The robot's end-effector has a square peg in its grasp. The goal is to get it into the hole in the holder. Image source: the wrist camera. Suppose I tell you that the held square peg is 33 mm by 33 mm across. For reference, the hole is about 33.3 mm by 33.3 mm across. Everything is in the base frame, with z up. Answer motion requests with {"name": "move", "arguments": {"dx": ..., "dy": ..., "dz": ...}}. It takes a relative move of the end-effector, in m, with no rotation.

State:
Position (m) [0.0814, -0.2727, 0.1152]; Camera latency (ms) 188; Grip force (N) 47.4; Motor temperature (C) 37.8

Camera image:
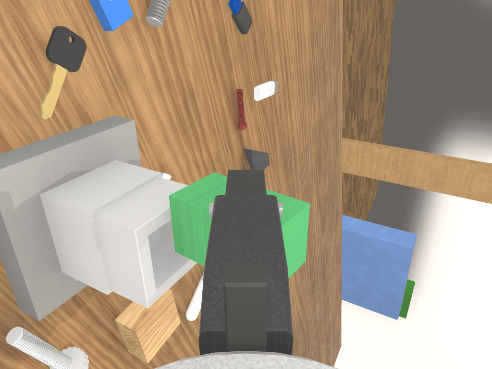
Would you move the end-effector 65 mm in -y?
{"name": "move", "arguments": {"dx": 0.0000, "dy": -0.0650, "dz": 0.0000}}
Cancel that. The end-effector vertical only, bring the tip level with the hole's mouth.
{"name": "move", "arguments": {"dx": 0.0000, "dy": 0.0000, "dz": -0.0038}}
